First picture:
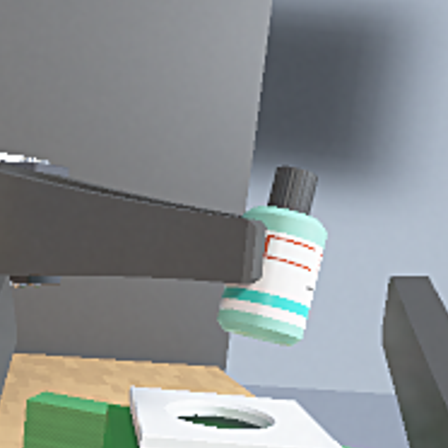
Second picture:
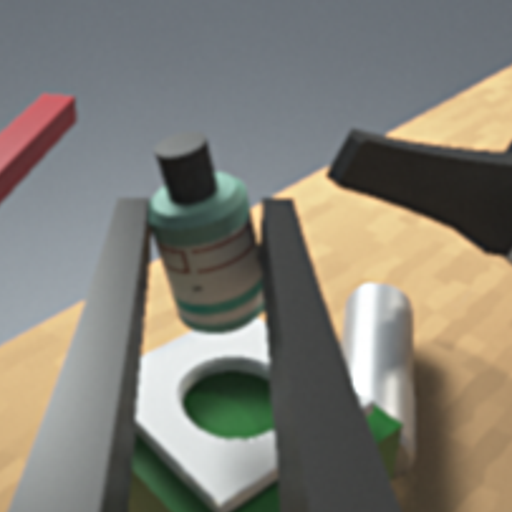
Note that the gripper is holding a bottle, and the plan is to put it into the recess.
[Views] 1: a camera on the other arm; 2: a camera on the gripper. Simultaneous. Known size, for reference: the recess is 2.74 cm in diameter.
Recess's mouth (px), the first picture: (220, 414)
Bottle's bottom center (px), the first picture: (257, 337)
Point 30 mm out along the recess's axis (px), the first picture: (234, 303)
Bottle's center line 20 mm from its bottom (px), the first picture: (275, 263)
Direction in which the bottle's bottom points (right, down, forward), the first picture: [-0.24, 0.97, -0.05]
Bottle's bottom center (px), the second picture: (225, 309)
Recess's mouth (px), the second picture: (235, 395)
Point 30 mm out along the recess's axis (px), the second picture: (238, 298)
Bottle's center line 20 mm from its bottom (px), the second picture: (206, 240)
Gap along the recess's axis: 21.9 mm
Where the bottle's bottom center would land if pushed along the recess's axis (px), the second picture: (223, 377)
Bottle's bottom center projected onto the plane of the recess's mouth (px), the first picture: (246, 418)
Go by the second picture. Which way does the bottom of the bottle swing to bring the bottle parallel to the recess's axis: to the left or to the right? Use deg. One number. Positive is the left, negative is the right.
13
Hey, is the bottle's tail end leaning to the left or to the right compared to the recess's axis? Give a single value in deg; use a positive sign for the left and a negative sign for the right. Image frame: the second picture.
13
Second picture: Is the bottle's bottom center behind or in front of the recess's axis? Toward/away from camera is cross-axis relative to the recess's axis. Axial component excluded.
Behind
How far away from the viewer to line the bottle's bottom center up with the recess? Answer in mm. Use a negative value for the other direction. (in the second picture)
-6.4
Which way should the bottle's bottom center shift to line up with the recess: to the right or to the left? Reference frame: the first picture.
Left
